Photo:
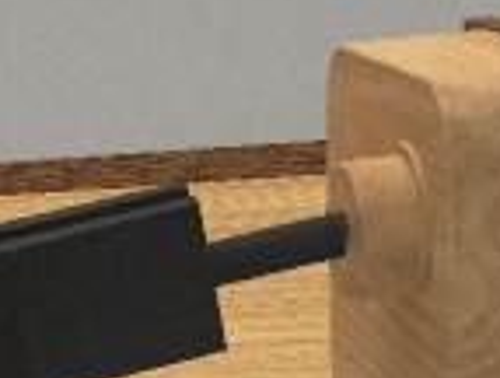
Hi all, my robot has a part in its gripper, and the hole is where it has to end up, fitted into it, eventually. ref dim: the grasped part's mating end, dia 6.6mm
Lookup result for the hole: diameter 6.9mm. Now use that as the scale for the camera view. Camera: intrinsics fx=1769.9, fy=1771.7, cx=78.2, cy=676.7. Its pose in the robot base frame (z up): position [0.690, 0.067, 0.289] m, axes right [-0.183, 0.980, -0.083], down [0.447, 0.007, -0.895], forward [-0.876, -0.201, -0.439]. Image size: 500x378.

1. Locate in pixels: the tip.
(340, 234)

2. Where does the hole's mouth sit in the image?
(343, 232)

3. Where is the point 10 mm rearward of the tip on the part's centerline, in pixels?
(273, 250)

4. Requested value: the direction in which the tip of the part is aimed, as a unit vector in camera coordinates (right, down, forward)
[0.97, -0.22, -0.05]

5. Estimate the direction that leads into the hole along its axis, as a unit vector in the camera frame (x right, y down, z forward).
[0.99, -0.13, 0.09]

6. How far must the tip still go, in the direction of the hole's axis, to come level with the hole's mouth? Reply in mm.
2.3 mm

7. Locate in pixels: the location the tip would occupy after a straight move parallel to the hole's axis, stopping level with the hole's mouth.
(355, 232)

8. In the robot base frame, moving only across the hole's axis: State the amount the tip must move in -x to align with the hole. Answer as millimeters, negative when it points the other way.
6.3

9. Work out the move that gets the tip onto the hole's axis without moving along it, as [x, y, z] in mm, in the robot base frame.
[-6.3, -2.1, -1.4]

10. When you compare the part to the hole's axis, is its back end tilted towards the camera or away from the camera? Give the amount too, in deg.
6° away

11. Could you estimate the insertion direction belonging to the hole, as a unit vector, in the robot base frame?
[-0.32, 0.95, 0.00]
